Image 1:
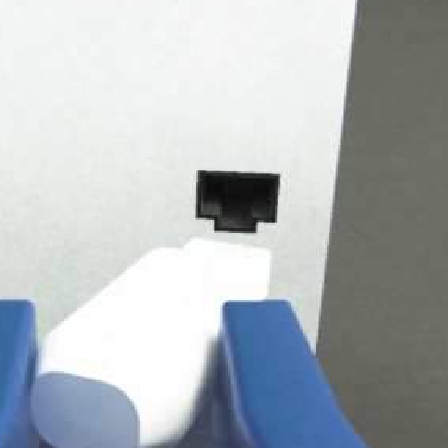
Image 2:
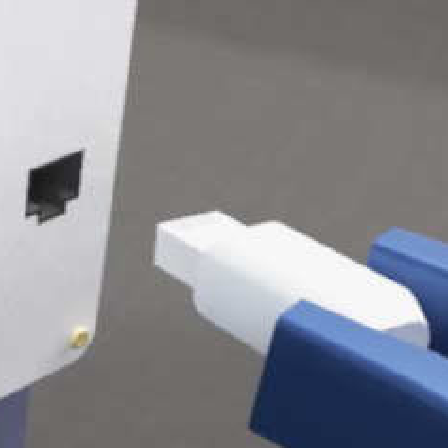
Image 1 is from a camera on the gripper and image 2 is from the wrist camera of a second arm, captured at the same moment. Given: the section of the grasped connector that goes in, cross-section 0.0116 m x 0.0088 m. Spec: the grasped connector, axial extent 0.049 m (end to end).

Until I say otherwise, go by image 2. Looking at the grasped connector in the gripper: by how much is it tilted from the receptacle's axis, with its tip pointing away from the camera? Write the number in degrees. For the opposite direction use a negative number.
17

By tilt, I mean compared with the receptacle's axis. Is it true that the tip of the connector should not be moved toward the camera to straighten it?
No

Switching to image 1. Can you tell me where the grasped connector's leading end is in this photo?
[231, 265]

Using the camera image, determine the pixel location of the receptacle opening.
[237, 196]

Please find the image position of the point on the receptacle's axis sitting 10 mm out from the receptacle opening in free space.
[235, 219]

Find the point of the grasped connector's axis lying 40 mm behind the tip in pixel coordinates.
[118, 381]

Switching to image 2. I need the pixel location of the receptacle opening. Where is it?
[54, 183]

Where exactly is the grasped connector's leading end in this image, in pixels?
[184, 237]

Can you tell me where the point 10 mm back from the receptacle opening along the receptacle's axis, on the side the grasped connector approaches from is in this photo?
[97, 203]

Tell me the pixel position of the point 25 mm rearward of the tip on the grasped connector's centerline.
[282, 293]

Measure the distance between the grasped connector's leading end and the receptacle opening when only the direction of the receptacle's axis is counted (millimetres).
28.9 mm

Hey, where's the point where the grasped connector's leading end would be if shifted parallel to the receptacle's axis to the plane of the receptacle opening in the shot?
[55, 179]

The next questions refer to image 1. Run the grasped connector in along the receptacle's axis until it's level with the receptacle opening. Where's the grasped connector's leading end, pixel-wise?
[237, 192]
